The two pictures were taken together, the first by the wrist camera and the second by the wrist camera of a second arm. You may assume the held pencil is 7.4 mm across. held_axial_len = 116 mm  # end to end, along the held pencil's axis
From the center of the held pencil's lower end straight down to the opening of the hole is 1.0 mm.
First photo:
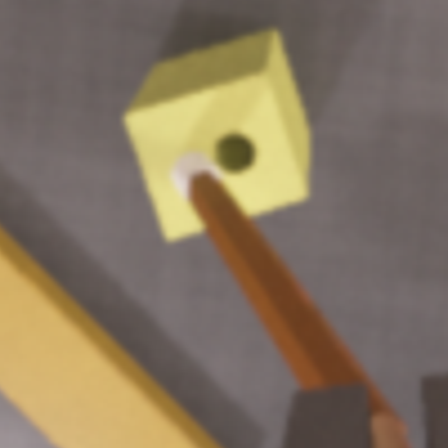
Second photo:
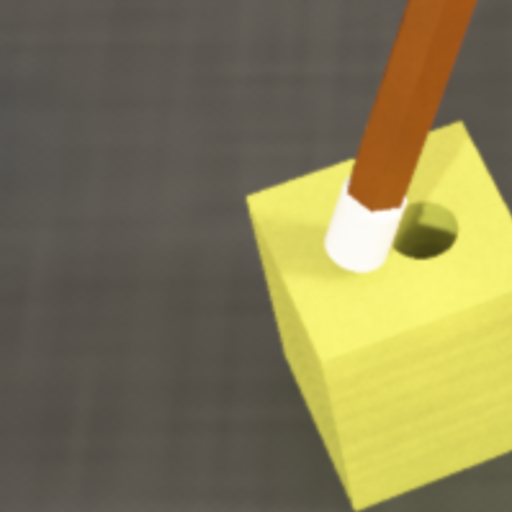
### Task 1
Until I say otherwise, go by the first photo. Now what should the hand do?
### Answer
Swing the held pencil's back end 16.9° to the left and 8.0° away from the viewer, pivoting on its leading end. Move the held pencil 7.0 mm to the right and 4.9 mm toward the viewer. Then guide it straight in.
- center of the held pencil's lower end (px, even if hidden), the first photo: (191, 169)
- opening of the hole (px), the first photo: (235, 153)
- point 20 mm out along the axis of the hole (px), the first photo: (224, 193)
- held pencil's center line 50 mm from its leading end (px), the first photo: (258, 269)
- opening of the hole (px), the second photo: (423, 230)
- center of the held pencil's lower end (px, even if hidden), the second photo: (354, 251)
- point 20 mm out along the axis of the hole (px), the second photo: (407, 127)
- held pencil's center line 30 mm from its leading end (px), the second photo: (413, 82)
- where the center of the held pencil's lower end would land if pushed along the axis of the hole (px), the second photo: (355, 256)
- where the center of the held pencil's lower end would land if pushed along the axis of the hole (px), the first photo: (192, 167)
